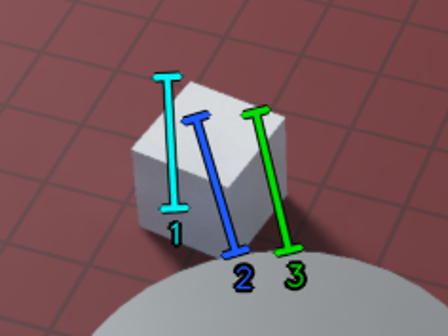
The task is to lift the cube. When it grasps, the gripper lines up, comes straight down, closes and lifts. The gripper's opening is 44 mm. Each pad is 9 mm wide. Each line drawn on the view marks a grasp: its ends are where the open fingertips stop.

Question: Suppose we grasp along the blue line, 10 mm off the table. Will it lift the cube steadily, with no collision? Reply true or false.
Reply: true
